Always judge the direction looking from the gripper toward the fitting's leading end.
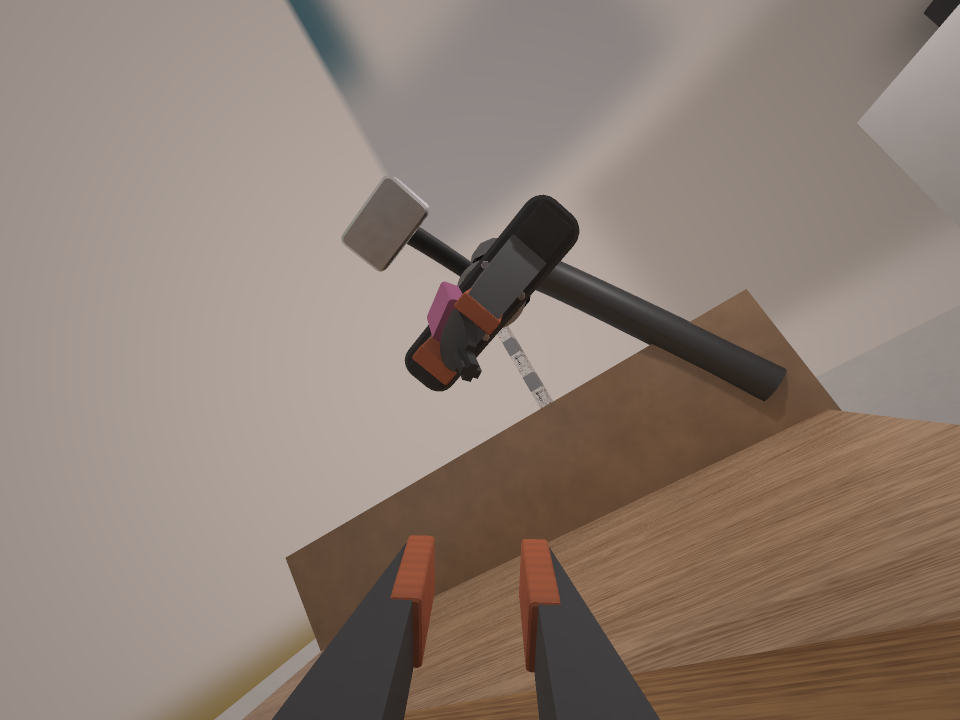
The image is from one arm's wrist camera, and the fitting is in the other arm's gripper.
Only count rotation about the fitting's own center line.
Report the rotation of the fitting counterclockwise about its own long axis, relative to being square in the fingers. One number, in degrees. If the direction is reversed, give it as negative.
-15.1
